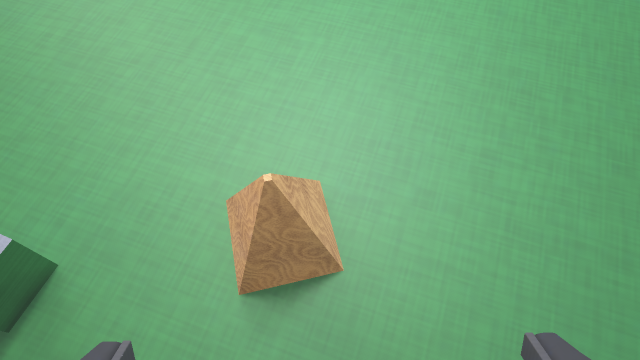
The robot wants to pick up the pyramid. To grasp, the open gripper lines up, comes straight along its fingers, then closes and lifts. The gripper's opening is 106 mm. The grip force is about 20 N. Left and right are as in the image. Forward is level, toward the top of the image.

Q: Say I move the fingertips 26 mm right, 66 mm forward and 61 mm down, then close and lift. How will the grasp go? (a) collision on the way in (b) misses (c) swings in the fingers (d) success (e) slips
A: a

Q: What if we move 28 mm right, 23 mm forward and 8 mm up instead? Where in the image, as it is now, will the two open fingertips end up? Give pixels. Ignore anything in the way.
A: [237, 260] and [613, 252]

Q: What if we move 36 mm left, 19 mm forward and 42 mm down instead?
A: [96, 312] and [371, 306]
